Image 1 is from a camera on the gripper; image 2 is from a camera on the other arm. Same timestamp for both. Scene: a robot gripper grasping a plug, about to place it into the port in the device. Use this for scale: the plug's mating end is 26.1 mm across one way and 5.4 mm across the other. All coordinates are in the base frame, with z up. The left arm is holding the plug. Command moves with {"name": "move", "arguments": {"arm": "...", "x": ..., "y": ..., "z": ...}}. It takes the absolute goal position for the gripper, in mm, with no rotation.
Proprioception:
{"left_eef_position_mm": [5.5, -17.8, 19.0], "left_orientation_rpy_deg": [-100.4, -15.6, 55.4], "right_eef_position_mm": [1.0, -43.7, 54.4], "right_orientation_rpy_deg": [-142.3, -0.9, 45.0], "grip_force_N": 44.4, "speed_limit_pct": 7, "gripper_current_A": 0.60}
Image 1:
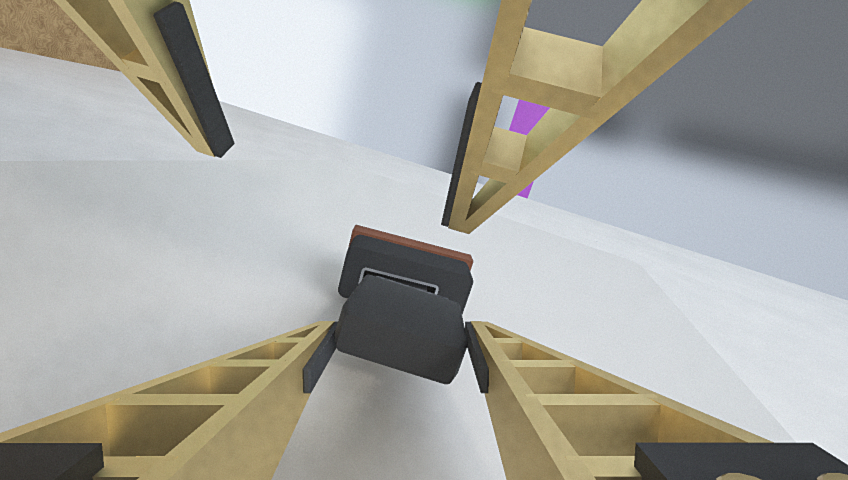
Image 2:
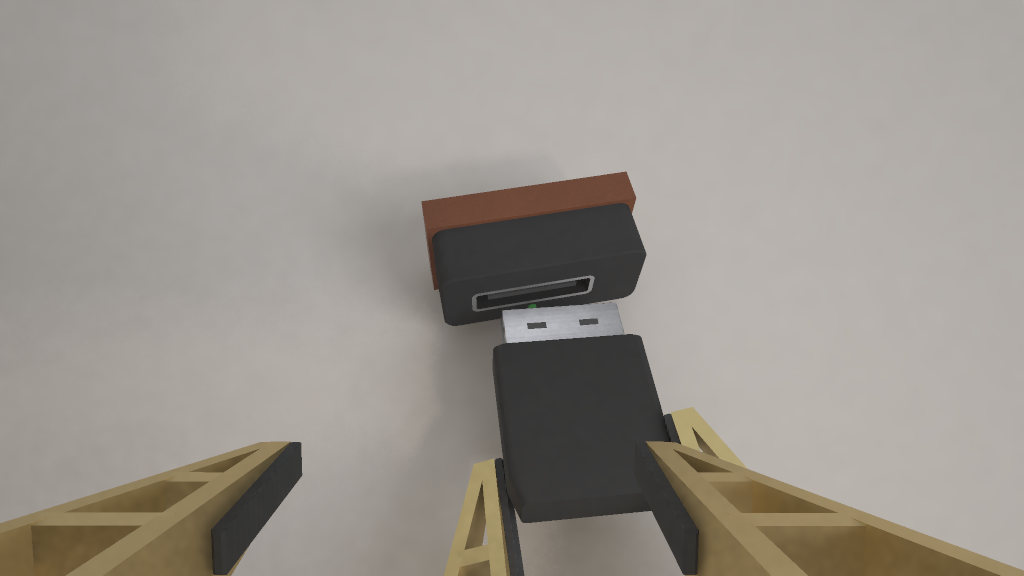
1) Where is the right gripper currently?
[1.0, -43.7, 54.4]
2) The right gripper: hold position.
{"name": "move", "arguments": {"arm": "right", "x": 1.0, "y": -43.7, "z": 54.4}}
